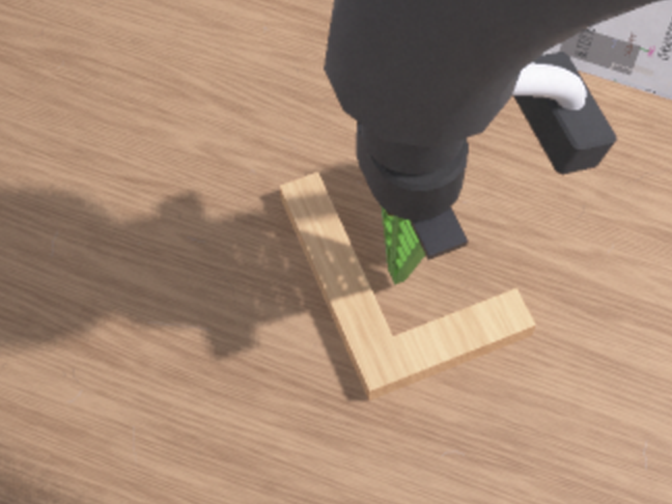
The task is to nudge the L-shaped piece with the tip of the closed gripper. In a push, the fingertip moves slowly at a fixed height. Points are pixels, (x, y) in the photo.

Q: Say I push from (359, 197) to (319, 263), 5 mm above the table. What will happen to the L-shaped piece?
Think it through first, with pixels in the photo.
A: In the photo, it goes mostly down.
The center of mass is at (385, 301).
The push's line passes left of the center of mass.
Pushing down, left of the center of mass, turns it counterclockwise.
Answer: It slides, and turns counterclockwise by about 15° (seen from above).
